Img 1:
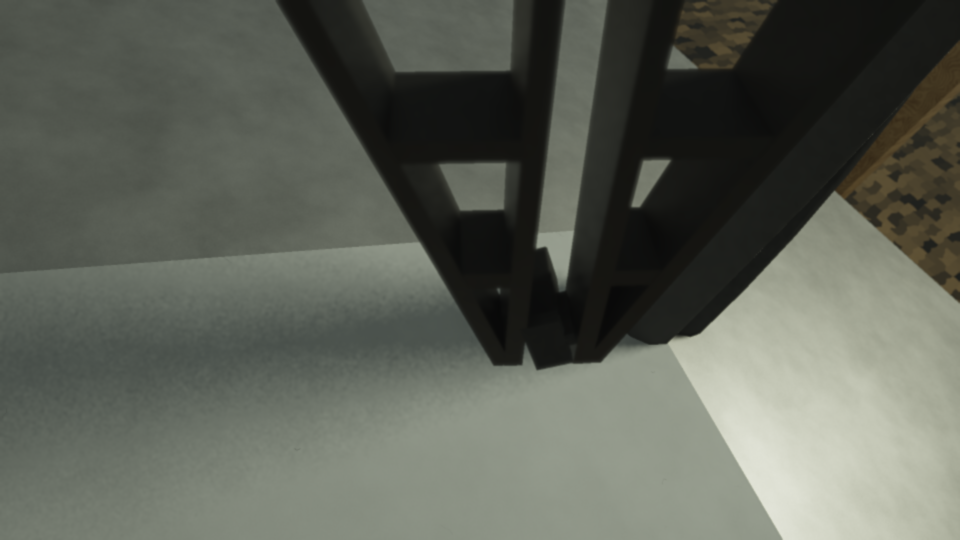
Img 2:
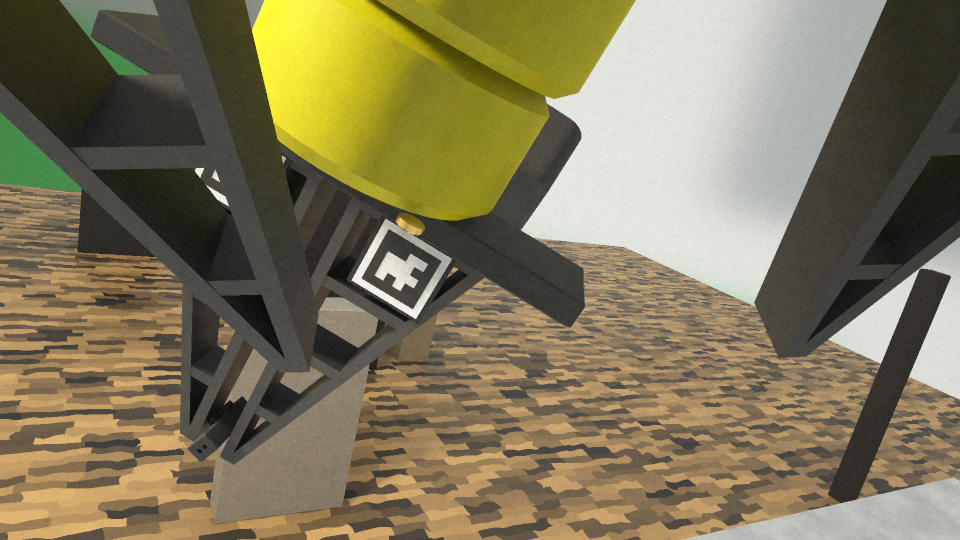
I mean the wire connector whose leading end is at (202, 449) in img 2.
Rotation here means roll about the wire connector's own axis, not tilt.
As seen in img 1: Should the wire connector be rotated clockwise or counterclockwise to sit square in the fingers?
Clockwise
